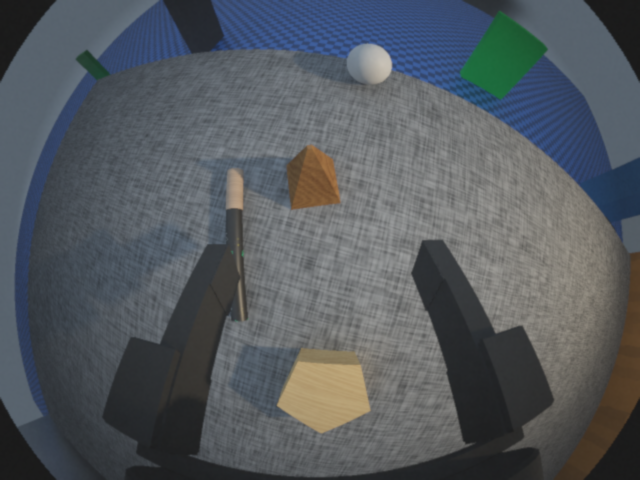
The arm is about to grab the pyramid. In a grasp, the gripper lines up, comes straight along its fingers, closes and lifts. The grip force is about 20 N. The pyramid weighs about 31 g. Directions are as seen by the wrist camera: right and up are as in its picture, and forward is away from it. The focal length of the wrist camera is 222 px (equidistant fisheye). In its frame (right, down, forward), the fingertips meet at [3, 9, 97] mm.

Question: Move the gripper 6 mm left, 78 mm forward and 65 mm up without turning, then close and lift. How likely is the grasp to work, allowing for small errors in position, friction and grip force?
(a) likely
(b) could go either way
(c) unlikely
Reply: a

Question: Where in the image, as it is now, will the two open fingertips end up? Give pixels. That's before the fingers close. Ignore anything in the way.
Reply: [265, 173] and [366, 171]

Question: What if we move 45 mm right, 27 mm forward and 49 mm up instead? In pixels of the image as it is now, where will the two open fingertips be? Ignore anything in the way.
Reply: [330, 173] and [456, 179]

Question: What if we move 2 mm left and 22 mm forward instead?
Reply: [245, 257] and [395, 254]
